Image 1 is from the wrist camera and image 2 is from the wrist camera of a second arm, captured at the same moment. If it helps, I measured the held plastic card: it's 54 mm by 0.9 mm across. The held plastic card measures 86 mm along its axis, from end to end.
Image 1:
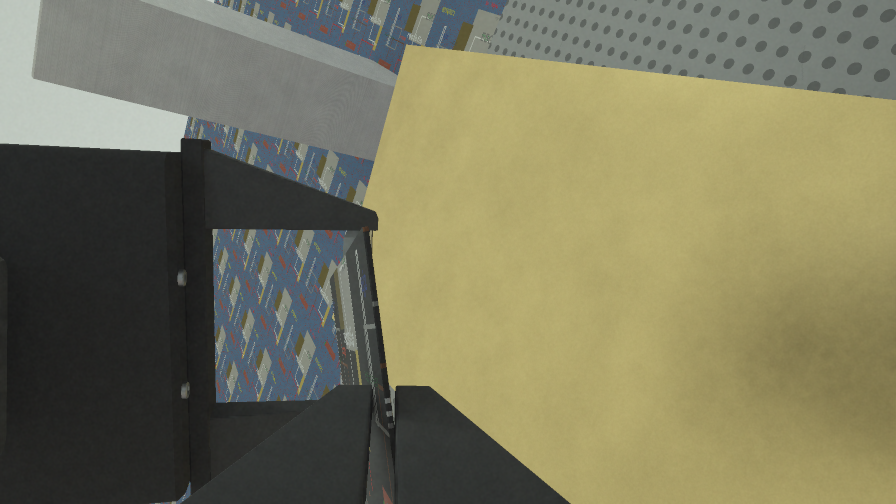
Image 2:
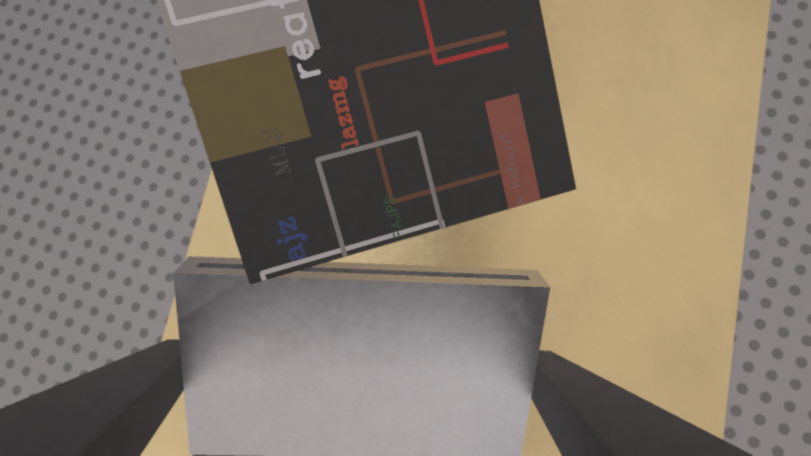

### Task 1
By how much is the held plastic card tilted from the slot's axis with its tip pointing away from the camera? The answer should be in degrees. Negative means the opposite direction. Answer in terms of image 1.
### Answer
19

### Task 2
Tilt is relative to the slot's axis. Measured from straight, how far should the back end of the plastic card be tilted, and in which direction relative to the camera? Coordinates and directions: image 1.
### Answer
19°, away from the camera

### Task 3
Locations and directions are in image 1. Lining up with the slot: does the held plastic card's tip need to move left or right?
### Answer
Right

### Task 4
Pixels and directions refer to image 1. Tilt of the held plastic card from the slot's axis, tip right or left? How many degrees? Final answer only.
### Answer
Left, 5°

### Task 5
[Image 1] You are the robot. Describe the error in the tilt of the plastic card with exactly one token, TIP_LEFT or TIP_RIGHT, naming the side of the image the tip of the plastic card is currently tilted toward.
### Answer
TIP_LEFT

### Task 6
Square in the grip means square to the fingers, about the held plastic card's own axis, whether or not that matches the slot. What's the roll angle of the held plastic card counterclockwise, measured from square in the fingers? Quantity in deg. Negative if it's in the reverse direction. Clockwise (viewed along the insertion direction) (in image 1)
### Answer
10

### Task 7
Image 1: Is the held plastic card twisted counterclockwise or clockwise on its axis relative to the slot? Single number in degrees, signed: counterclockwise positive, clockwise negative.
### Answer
8

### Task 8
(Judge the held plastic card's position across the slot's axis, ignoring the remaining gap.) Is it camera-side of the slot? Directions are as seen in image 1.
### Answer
No.

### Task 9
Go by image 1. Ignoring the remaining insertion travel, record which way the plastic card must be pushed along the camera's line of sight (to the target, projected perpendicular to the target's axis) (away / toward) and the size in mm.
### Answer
Toward, 8.4 mm
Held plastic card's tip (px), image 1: [342, 370]
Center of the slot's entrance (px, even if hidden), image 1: [353, 336]
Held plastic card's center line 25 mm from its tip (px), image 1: [350, 377]
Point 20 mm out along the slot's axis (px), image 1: [348, 359]
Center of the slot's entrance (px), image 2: [366, 271]
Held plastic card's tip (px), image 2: [419, 234]
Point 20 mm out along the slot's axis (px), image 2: [371, 151]
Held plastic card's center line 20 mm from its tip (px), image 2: [386, 108]
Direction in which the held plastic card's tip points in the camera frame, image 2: [0.25, 0.95, 0.18]
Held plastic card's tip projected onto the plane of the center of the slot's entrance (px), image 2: [415, 279]
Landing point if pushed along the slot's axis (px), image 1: [344, 361]
